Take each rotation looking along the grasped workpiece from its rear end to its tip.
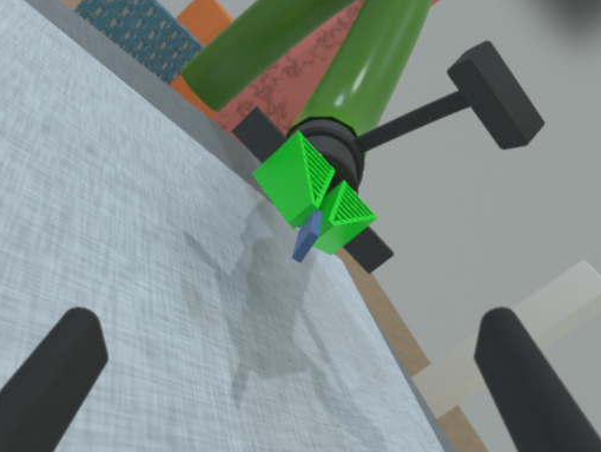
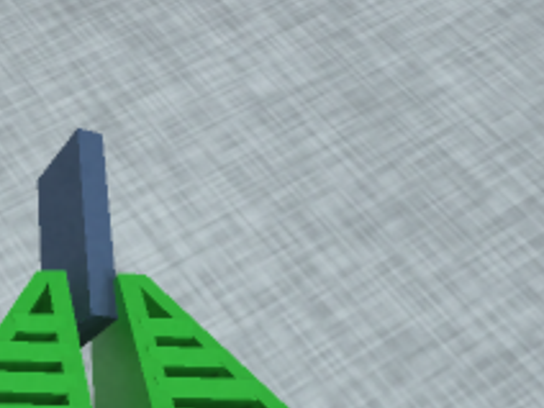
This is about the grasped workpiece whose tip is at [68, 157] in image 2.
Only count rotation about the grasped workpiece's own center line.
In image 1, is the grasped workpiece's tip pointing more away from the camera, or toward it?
Toward
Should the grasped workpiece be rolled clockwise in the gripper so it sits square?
No
